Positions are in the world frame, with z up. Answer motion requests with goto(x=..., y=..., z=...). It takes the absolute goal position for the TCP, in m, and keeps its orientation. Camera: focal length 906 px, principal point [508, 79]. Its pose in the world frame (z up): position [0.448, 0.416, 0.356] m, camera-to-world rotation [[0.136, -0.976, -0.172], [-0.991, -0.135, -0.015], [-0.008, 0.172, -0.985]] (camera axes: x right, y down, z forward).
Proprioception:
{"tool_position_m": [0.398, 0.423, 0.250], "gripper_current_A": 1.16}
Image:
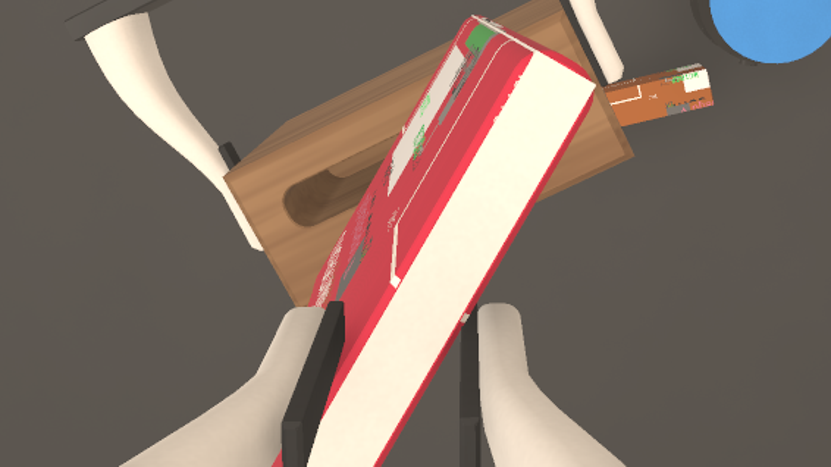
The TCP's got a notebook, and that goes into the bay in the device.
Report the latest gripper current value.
1.16 A
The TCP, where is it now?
[0.398, 0.423, 0.250]
